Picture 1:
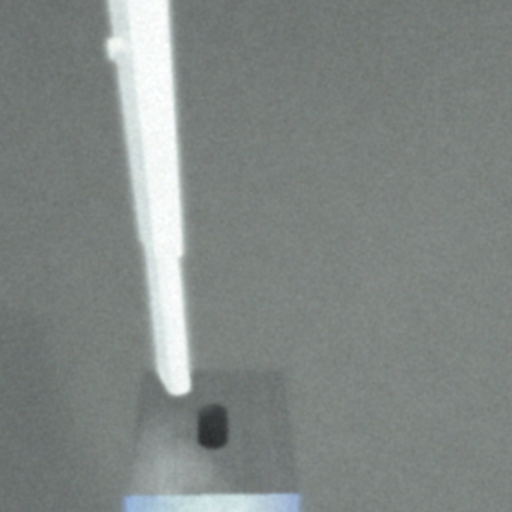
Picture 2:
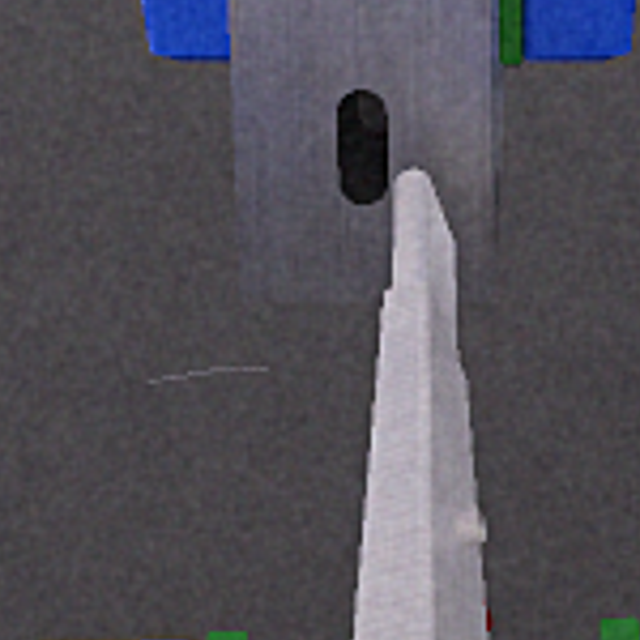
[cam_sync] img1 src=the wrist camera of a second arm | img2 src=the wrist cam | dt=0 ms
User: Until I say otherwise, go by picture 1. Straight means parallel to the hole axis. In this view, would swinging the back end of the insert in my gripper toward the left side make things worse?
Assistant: Yes
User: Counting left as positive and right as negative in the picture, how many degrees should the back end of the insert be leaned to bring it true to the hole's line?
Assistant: -3°
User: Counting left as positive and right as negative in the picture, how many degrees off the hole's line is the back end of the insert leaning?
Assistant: 3°
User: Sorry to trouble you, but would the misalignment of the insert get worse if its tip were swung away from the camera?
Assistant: No
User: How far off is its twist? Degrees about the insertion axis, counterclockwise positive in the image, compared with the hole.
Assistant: +17
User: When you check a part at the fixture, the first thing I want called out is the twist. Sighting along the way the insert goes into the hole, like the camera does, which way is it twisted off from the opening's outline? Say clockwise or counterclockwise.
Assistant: counterclockwise
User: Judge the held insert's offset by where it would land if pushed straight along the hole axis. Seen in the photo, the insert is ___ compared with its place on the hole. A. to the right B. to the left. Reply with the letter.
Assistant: B
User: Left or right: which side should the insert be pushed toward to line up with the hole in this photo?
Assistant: right
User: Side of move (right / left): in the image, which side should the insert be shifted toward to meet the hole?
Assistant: Right
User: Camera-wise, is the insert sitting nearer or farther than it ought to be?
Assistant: farther
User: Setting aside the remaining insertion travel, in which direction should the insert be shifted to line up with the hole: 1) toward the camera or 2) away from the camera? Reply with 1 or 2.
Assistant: 1
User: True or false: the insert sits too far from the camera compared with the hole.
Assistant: True
